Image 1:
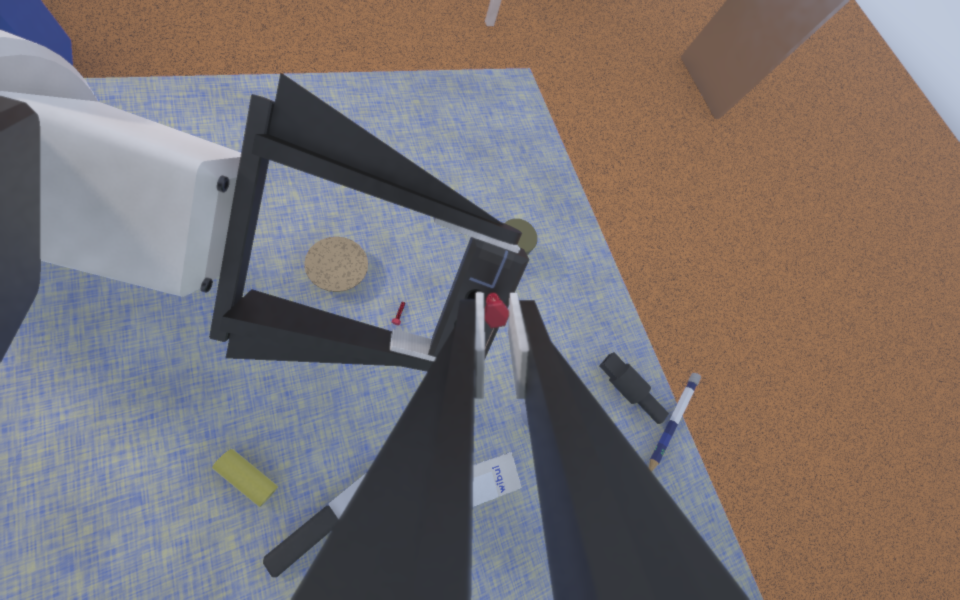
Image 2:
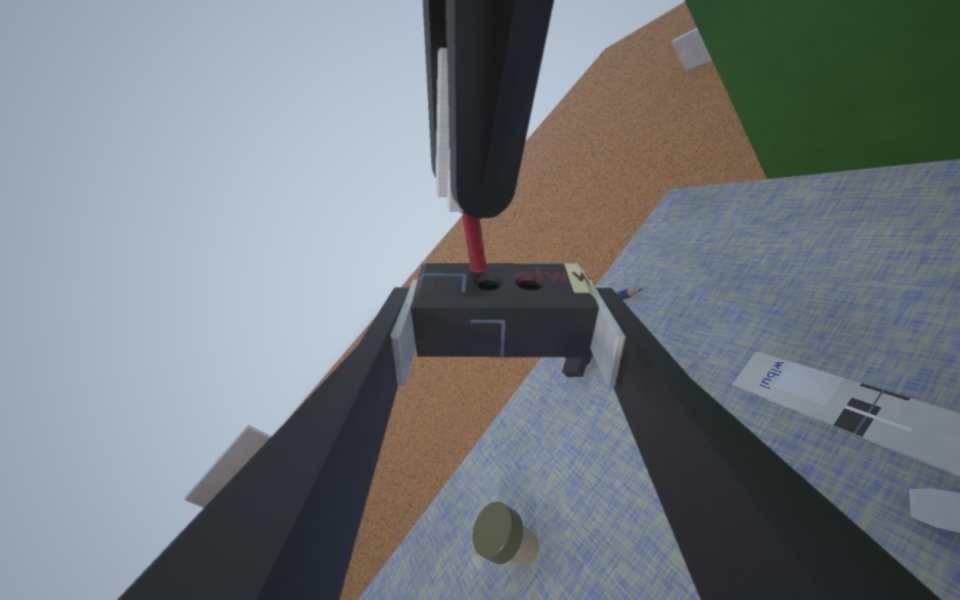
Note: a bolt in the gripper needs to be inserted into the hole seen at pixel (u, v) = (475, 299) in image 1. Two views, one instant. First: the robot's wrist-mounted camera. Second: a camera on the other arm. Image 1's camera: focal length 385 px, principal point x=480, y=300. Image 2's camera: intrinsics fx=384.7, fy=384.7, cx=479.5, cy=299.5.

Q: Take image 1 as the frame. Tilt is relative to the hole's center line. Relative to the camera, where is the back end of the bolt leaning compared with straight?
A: Toward the camera
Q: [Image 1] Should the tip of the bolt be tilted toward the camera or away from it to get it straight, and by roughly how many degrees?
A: Toward the camera, 7°
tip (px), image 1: x=492, y=299
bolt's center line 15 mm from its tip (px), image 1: x=494, y=308
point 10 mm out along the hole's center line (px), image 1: x=475, y=308
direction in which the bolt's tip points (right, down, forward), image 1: [-0.02, -0.22, 0.98]
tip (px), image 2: x=478, y=268
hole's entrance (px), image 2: x=488, y=282
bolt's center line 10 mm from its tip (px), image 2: x=474, y=238
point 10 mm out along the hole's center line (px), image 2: x=488, y=251
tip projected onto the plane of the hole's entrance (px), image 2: x=478, y=271
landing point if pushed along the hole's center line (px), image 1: x=492, y=298
